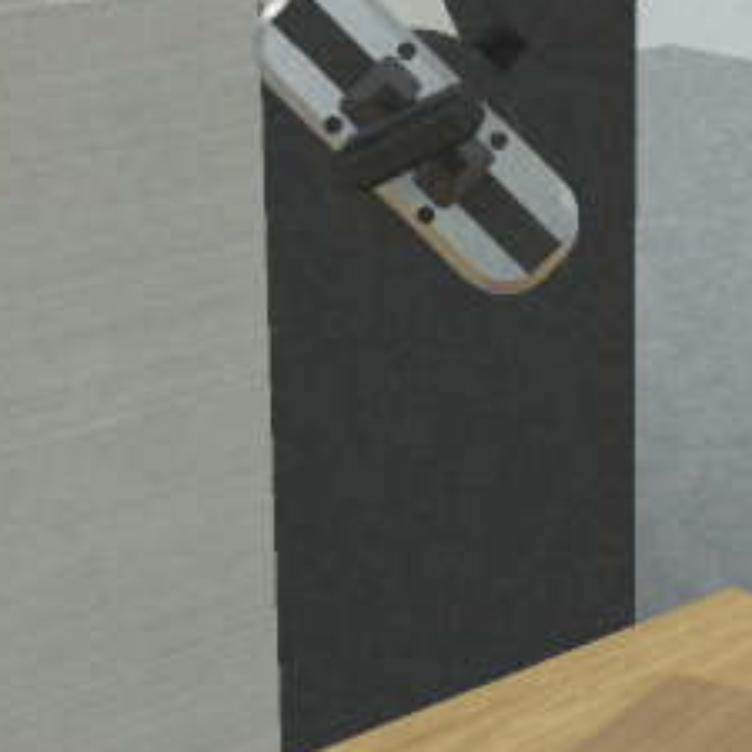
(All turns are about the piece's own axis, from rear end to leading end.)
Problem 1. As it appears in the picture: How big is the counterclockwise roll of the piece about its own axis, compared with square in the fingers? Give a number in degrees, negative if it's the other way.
-18

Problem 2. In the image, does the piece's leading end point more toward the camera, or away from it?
toward

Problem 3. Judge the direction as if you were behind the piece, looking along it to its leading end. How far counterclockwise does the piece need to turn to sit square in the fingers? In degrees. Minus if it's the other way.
-18
